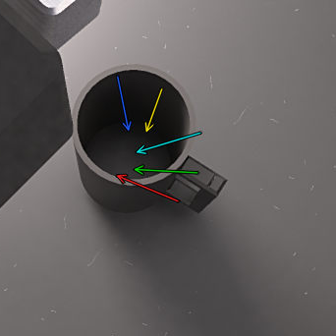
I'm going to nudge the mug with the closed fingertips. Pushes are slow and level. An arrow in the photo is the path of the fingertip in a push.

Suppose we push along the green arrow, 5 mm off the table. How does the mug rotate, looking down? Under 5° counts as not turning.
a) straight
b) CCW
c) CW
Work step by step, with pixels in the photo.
The push goes from (197, 172) to (135, 169).
In the photo, it goes mostly left.
The center of mass is at (137, 155). Projected to the push's height, it's at (134, 168).
The push's line passes through the center of mass.
Pushing left, through the center of mass, slides it with almost no turn.
Answer: a
